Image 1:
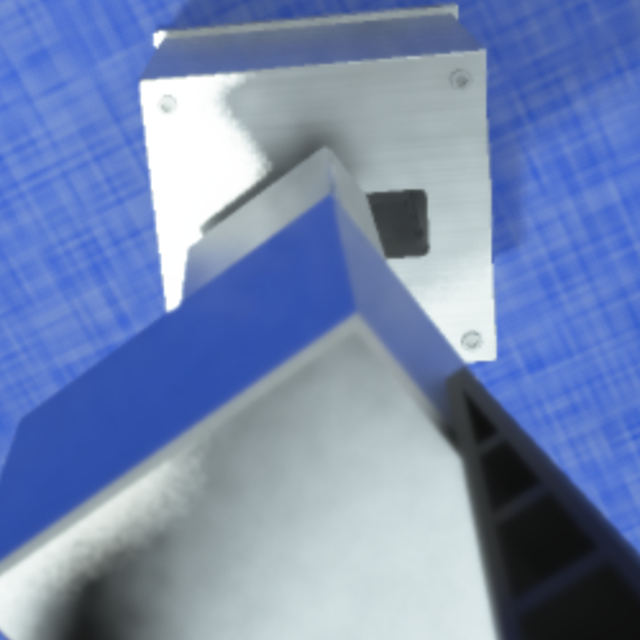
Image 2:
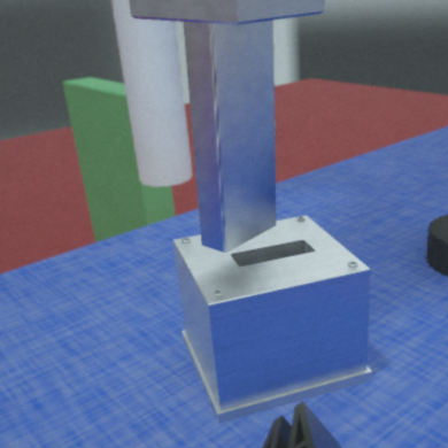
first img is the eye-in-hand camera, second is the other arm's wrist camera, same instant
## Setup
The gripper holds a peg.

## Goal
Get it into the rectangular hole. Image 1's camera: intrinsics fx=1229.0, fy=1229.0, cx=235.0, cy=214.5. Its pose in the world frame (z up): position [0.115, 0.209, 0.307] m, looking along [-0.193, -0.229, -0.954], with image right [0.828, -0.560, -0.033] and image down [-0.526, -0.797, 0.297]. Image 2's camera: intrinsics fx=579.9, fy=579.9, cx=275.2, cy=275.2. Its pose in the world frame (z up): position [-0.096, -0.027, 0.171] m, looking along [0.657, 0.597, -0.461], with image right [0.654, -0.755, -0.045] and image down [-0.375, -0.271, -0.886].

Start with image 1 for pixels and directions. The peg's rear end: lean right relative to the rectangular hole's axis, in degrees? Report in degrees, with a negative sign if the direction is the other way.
1
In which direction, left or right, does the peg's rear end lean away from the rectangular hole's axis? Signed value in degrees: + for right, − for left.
1
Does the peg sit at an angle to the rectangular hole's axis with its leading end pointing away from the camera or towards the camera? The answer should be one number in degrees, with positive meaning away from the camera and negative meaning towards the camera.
-2
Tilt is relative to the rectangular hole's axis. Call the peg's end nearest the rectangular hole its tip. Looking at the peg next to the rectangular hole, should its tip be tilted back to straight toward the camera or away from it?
Its tip should be tilted back away from the camera.
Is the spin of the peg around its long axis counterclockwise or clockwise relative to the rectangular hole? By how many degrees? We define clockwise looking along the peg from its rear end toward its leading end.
Counterclockwise, 33 degrees
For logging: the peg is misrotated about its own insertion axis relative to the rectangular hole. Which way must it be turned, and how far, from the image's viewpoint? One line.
clockwise 33 degrees
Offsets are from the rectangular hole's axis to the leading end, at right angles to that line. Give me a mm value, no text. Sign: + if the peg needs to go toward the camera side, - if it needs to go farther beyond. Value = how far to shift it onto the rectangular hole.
-5.1
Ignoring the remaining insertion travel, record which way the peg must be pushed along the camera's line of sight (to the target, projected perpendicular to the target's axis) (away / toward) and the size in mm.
Away, 5.1 mm
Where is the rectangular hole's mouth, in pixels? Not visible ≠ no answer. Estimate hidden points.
(340, 229)
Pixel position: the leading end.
(275, 225)
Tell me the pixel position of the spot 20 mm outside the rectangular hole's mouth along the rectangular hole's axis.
(345, 260)
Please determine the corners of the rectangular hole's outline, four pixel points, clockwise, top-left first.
(250, 202), (426, 188), (430, 255), (256, 269)
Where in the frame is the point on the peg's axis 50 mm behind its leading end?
(282, 325)
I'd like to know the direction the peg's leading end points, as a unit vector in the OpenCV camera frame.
[0.01, -0.32, 0.95]
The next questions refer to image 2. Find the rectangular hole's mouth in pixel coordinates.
(272, 252)
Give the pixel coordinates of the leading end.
(240, 234)
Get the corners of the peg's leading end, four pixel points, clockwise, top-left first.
(199, 244), (253, 217), (277, 224), (225, 253)
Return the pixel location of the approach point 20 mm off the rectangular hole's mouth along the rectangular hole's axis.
(270, 211)
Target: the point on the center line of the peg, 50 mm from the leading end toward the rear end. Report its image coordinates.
(234, 122)
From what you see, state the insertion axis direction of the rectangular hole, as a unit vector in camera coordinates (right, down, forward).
[0.05, 0.89, 0.46]
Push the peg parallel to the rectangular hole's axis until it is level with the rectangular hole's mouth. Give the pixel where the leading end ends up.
(241, 253)
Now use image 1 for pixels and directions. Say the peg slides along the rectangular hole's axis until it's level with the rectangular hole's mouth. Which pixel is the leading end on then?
(275, 211)
